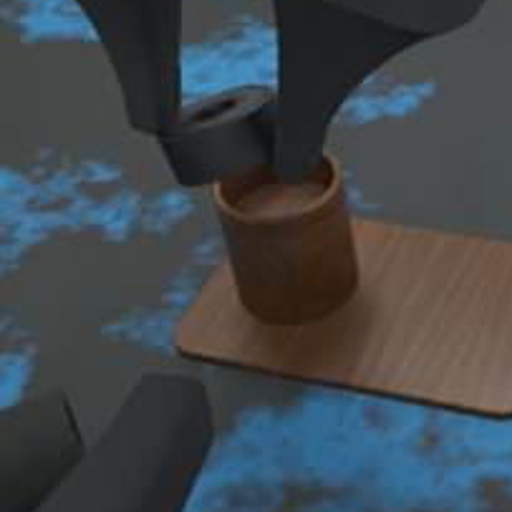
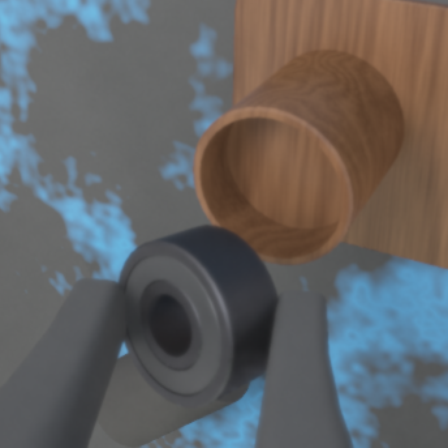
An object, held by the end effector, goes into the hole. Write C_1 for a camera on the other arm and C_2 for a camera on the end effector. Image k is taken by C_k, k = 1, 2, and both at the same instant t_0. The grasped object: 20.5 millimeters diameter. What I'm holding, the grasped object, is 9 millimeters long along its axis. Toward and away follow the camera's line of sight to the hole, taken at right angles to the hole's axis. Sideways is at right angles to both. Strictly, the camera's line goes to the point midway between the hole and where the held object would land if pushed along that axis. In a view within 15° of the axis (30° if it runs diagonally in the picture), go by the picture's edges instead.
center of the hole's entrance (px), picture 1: (277, 179)
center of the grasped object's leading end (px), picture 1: (234, 156)
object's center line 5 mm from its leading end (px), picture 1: (222, 130)
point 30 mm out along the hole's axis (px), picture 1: (247, 38)
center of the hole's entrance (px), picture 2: (269, 189)
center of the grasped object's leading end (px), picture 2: (220, 303)
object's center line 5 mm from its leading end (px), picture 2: (192, 315)
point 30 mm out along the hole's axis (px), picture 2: (155, 313)
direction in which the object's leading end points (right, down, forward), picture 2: [0.64, -0.14, 0.76]
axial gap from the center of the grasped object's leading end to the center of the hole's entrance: 12.9 mm
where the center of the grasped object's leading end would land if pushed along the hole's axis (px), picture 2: (262, 253)
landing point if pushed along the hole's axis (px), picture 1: (248, 214)
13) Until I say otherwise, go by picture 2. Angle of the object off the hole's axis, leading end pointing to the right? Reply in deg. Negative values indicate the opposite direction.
+21
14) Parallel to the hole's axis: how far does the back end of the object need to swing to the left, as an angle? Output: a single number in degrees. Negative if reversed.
-21
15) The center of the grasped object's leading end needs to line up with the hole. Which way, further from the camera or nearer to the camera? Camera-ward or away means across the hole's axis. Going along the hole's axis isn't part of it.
nearer
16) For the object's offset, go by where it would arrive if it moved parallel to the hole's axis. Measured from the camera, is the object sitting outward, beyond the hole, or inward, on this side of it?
Outward
